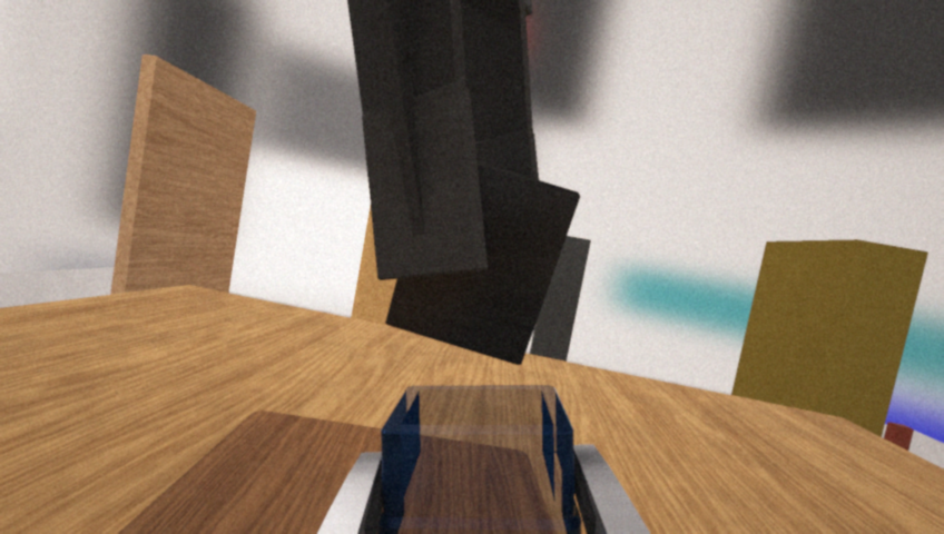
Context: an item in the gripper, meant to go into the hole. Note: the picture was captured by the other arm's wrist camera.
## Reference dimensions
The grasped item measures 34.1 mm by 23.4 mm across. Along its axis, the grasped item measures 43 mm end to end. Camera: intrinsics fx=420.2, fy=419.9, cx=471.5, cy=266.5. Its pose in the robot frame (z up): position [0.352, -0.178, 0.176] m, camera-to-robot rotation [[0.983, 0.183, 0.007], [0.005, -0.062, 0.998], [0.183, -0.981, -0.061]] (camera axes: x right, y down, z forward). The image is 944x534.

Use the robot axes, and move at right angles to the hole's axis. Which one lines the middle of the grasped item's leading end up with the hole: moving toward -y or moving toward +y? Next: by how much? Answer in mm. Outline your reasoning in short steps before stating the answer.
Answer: Move to the right ≈ 5.1 mm, along [0.98, 0.02, 0.20]
Move further from the camera ≈ -3.1 mm, along [-0.02, 1.00, -0.03]
y: 5.1 × 0.02 + -3.1 × 1.0 = -3.0 mm
Answer: 3.0 mm -y
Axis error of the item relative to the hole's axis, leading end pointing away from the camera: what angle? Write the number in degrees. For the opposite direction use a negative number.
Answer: 11
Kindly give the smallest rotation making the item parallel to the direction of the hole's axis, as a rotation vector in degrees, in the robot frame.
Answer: [-10, -18, -2]
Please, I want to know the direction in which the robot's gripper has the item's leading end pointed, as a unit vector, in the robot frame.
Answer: [-0.11, 0.16, -0.98]
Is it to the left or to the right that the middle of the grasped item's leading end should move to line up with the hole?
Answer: right
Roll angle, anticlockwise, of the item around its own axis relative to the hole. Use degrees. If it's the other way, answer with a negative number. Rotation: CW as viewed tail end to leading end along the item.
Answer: 0
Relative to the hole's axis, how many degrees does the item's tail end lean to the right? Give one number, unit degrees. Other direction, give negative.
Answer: 17
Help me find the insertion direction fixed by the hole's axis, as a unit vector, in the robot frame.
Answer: [0.20, -0.02, -0.98]
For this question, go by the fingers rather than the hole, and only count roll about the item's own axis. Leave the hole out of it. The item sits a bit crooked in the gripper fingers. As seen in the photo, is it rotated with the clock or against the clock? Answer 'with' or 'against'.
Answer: against
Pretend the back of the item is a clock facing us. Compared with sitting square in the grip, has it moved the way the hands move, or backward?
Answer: It has moved backward, 26°.
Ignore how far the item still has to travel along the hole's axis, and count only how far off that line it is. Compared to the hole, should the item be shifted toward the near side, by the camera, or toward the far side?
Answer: Toward the near side, 3.1 mm.
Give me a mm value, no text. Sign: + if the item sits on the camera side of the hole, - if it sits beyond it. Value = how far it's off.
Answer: -3.1
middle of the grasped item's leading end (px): [457, 329]
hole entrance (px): [478, 405]
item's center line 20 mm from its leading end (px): [479, 259]
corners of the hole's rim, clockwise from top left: [419, 389], [541, 389], [553, 424], [400, 424]
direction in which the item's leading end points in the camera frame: [-0.28, 0.93, 0.22]
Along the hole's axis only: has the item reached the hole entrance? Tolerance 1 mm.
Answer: no
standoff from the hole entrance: 19.5 mm
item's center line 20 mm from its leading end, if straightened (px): [455, 254]
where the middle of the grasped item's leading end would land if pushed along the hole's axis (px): [458, 401]
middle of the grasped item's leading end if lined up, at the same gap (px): [476, 331]
